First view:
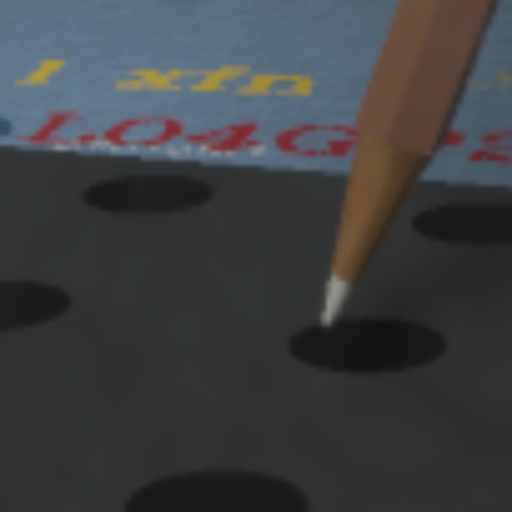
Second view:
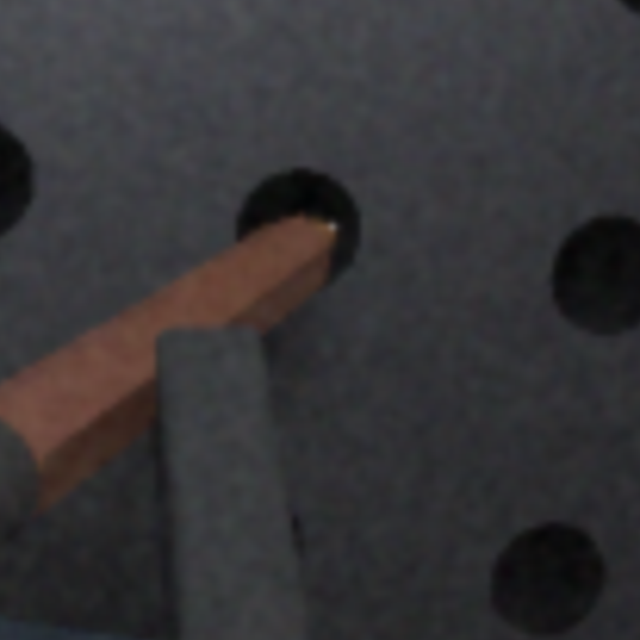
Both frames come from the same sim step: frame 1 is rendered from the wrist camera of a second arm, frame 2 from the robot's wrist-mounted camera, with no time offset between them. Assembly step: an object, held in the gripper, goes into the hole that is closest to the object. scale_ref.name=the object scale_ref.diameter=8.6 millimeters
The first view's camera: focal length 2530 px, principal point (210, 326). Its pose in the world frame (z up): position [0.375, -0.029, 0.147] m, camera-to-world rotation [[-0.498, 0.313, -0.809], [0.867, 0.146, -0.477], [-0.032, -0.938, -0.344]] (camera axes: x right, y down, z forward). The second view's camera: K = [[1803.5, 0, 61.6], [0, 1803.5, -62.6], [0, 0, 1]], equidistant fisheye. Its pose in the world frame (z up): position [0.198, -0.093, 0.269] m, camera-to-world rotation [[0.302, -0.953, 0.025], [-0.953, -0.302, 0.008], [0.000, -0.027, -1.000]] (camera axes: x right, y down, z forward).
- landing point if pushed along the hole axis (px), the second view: (329, 224)
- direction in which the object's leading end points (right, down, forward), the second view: [0.35, 0.01, 0.94]
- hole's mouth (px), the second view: (298, 231)
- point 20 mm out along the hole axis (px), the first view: (364, 135)

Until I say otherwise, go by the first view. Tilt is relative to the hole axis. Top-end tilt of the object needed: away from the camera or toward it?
The top end needs tilting 2° away from the camera.
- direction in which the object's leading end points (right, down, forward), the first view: [-0.31, 0.87, 0.38]
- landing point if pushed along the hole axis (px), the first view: (327, 345)
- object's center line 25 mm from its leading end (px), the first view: (421, 75)

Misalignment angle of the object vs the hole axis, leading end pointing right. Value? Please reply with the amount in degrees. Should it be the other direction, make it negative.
-20

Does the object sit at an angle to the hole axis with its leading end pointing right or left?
left
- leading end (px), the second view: (332, 227)
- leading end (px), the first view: (327, 322)
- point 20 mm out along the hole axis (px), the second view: (323, 257)
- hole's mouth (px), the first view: (367, 344)
